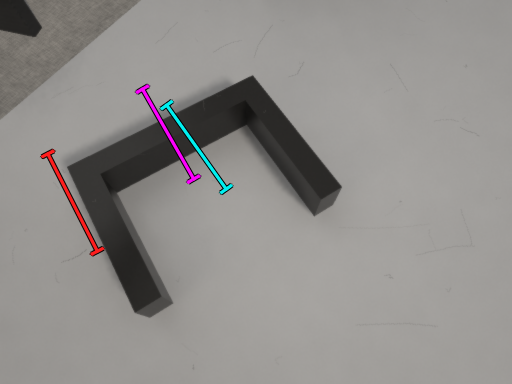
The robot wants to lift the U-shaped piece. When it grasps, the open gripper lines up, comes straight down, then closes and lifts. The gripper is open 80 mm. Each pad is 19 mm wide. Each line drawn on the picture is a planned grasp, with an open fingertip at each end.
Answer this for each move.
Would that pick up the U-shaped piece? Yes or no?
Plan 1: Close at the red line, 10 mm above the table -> No
